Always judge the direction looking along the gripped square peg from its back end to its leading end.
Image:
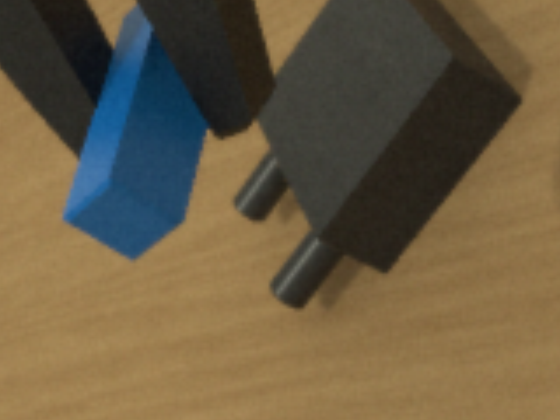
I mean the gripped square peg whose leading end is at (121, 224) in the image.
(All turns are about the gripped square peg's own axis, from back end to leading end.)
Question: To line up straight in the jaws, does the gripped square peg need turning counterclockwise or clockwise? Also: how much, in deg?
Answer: Counterclockwise, 20 deg
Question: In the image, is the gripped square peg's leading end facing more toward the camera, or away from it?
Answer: Toward
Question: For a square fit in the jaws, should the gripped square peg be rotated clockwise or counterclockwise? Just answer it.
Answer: Counterclockwise
